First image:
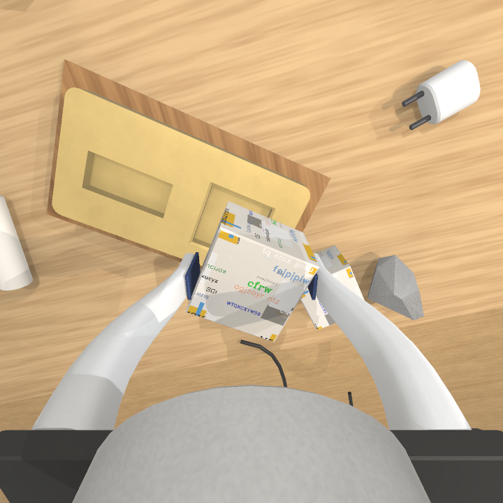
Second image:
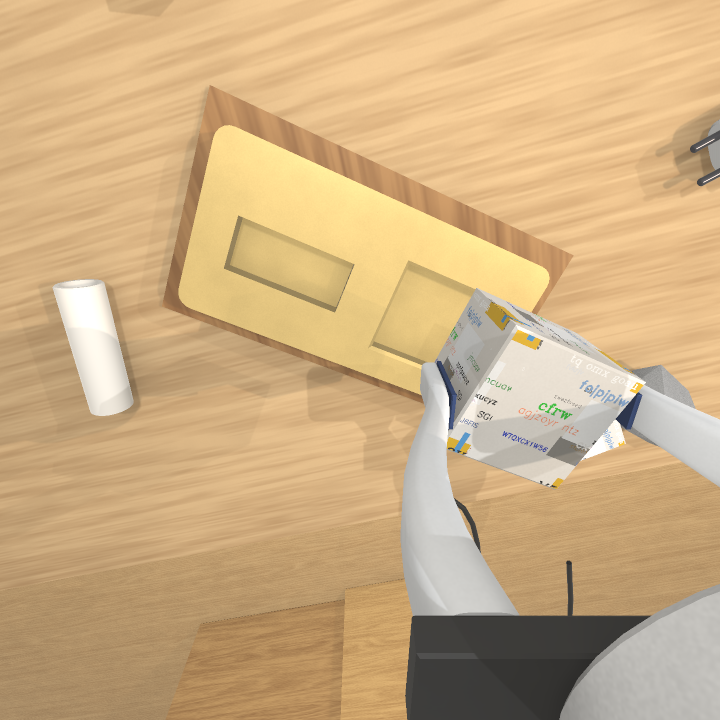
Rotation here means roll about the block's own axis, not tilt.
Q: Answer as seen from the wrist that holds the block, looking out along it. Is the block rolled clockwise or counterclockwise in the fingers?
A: clockwise

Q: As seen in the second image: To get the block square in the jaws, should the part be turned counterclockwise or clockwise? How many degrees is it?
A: counterclockwise, 23°

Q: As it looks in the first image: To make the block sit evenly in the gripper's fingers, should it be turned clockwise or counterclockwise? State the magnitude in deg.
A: counterclockwise, 23°

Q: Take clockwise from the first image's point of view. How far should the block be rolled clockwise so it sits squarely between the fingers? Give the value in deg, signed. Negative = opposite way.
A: -23
